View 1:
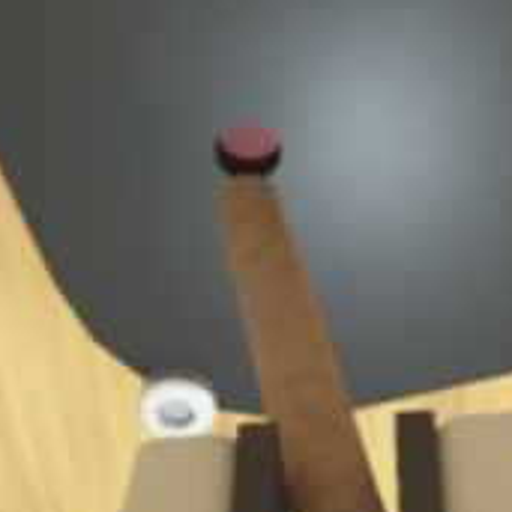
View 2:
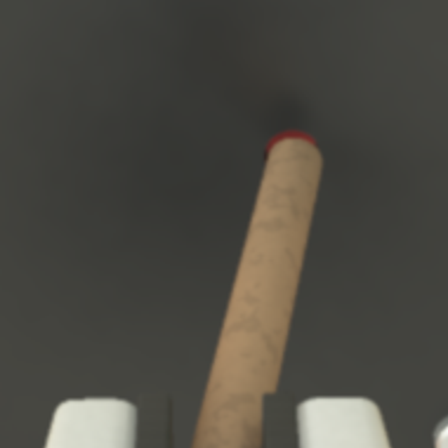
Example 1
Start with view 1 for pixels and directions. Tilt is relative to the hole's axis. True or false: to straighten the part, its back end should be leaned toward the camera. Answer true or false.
false
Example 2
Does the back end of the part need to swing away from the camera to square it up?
Yes
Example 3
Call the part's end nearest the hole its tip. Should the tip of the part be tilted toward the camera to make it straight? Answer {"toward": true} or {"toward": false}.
{"toward": true}
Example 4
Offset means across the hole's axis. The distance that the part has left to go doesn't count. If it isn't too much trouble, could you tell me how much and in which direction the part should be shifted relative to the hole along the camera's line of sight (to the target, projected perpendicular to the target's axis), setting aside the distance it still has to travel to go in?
1.7 mm toward the camera
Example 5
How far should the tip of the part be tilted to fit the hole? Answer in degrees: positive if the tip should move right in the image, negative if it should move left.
+9°
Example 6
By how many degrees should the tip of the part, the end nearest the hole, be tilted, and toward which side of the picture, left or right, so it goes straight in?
9° to the right
